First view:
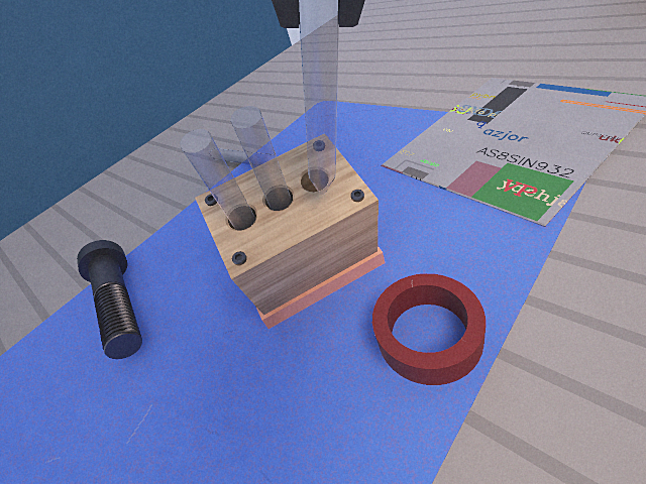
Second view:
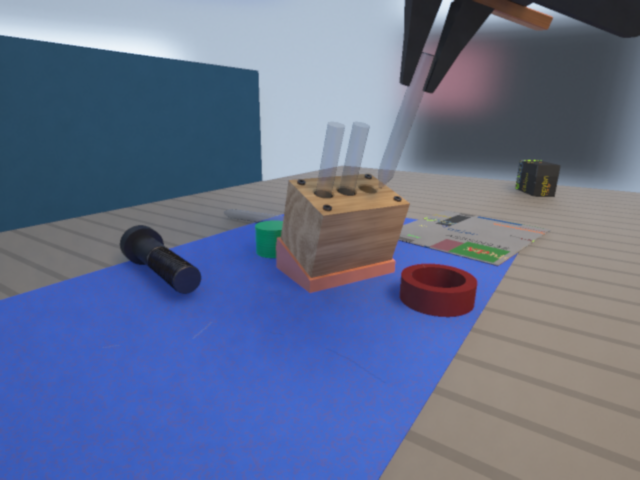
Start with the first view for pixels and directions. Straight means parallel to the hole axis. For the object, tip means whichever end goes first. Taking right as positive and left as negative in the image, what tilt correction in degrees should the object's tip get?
8°

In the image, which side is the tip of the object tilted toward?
Left

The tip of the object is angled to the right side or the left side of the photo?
It is angled to the left side.

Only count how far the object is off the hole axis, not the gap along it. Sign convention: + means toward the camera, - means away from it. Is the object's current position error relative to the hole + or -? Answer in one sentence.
The error is +.

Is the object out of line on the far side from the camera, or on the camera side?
On the camera side, 13 mm.

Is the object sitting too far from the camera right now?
No

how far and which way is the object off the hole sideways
2 mm right

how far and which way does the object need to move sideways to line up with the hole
2 mm left

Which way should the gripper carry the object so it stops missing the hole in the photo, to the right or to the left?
It should carry it to the left.

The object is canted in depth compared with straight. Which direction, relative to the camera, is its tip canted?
Toward the camera

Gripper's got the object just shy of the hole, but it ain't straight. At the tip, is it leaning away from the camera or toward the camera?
Toward

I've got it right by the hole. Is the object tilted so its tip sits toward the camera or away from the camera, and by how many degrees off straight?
Tip toward the camera, 7°
